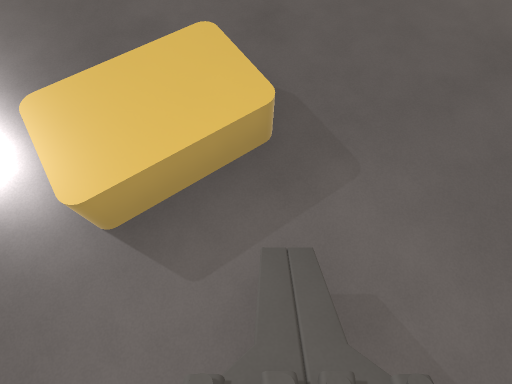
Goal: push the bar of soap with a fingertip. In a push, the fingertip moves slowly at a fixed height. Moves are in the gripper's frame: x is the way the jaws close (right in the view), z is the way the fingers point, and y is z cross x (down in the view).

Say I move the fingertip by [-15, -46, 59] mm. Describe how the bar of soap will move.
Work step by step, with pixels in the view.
The push goes from [286, 262] to [244, 90].
In the view, it goes mostly up.
The center of mass is at [158, 119].
The push's line passes right of the center of mass.
Pushing up, right of the center of mass, turns it counterclockwise.
Answer: It slides, and turns counterclockwise by about 30° (seen from above).

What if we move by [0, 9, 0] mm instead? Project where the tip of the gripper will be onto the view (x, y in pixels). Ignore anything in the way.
[285, 281]

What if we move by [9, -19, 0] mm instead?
[317, 213]

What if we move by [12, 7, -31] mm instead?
[345, 367]
